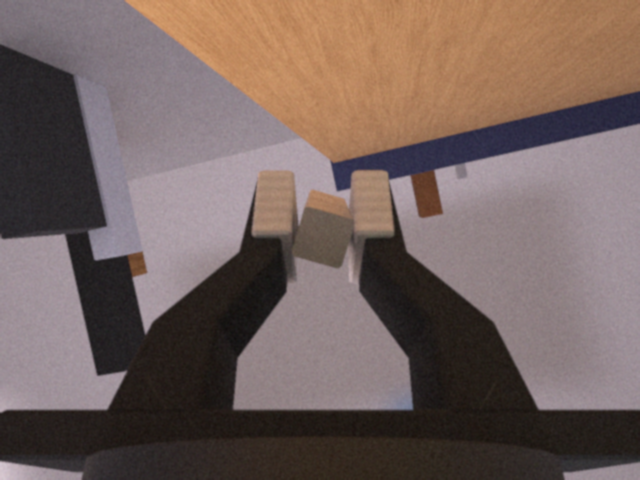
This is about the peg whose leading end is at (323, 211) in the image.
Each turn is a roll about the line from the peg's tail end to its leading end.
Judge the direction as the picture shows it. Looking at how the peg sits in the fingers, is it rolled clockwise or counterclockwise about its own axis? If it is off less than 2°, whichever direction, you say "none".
clockwise
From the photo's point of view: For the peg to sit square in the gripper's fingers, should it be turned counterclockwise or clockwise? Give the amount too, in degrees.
16° counterclockwise
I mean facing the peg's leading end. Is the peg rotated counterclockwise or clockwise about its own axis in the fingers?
counterclockwise
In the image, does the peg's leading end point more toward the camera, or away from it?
away
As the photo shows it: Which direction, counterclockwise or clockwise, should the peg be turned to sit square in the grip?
counterclockwise
